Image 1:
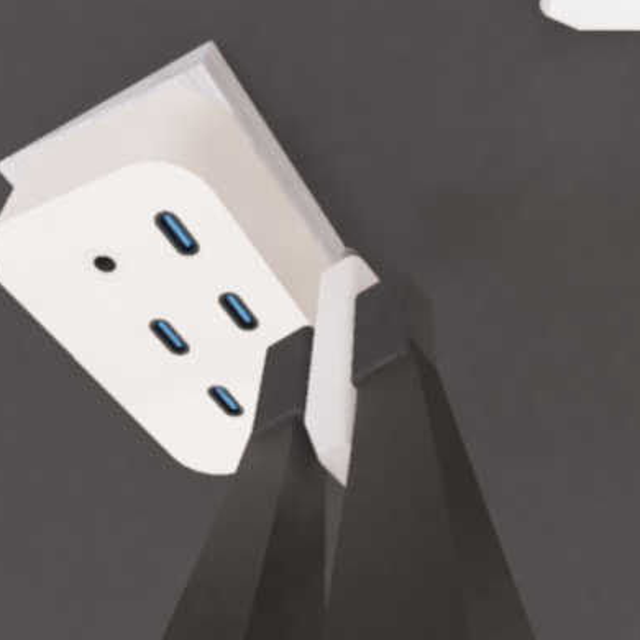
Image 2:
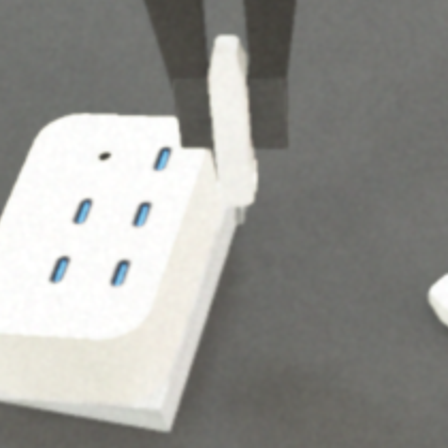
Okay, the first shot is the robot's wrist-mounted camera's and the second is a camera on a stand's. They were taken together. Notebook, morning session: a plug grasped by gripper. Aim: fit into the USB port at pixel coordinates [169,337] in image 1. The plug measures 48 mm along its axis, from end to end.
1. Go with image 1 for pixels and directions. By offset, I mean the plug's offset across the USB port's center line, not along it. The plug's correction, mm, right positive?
-31.2 mm

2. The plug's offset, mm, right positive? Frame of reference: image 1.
31.2 mm

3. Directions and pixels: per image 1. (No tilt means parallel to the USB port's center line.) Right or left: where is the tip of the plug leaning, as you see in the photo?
right

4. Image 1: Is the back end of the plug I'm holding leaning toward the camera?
Yes.

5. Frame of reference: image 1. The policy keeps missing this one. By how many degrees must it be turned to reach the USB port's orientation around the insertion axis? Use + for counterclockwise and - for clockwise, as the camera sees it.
-9.4°

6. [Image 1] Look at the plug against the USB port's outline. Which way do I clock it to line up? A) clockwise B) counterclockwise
A

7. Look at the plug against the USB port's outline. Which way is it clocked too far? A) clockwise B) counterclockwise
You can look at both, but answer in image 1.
B

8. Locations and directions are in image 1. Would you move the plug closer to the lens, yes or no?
No
